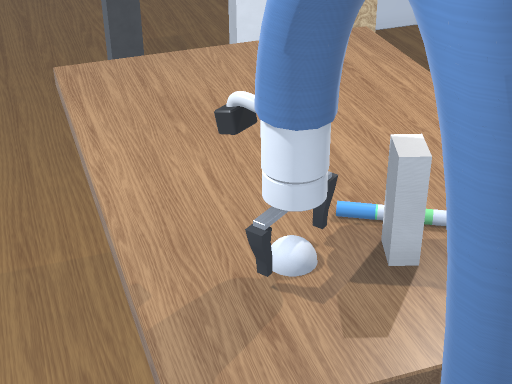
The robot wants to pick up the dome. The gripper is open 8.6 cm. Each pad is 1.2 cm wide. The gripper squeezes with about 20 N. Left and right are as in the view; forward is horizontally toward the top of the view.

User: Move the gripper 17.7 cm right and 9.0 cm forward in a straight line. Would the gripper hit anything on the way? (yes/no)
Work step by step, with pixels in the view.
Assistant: Path of the gripper's tip: (293, 248) to (459, 197)
Height above the table: 1.6 cm to 1.6 cm
After 3.4 cm, a finger hits the dome at (294, 258).
Answer: yes
